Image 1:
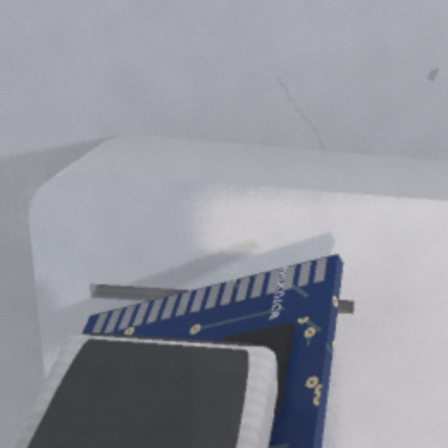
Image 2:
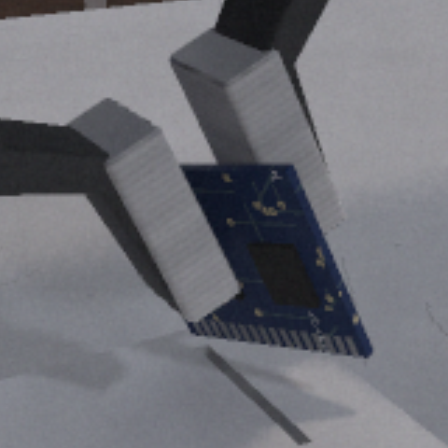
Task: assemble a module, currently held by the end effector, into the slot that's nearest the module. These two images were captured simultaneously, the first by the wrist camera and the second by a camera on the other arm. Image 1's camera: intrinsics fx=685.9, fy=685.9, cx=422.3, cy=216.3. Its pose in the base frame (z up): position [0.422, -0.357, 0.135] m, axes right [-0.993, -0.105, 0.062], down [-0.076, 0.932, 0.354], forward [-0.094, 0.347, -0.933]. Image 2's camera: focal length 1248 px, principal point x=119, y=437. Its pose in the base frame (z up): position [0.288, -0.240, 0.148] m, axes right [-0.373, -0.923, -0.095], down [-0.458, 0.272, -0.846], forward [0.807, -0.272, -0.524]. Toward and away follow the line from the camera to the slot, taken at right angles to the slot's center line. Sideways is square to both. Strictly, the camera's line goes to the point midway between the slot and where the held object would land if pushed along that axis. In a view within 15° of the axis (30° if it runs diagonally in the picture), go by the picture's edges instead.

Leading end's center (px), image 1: x=212, y=288
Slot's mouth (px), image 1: x=224, y=299
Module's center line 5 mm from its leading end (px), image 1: x=202, y=320
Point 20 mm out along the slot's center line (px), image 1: x=185, y=386
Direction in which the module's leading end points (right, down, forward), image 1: [0.00, -0.67, 0.74]
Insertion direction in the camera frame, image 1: [-0.06, -0.35, 0.93]
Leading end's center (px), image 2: x=277, y=343
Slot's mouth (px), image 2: x=250, y=391
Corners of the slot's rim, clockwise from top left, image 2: x=196, y=347, x=207, y=344, x=312, y=441, x=299, y=445
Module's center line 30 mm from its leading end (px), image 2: x=199, y=182
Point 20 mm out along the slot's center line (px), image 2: x=244, y=272
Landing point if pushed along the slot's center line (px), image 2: x=279, y=382
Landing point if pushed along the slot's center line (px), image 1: x=224, y=265
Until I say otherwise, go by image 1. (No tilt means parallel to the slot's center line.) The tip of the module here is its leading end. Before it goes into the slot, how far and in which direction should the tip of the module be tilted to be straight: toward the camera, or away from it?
21° away from the camera
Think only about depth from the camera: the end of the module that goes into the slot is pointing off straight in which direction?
Toward the camera
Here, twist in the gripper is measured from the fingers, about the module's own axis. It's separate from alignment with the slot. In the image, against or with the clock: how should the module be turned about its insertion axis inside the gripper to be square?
with the clock
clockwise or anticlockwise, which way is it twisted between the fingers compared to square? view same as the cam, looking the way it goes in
anticlockwise
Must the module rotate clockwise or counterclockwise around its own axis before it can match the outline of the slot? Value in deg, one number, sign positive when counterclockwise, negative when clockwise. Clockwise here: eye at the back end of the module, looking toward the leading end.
-26
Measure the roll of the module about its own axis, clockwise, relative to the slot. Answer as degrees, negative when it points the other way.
-26
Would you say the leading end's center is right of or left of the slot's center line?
Left
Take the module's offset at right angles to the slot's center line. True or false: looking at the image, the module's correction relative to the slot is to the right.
True
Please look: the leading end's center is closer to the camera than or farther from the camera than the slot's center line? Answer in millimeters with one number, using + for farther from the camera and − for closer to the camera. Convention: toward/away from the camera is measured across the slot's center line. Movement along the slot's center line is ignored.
-5
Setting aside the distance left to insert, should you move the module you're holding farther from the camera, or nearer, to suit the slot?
Farther
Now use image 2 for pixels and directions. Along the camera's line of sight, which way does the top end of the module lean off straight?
Toward the camera
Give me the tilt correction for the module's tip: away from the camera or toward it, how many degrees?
Toward the camera, 9°
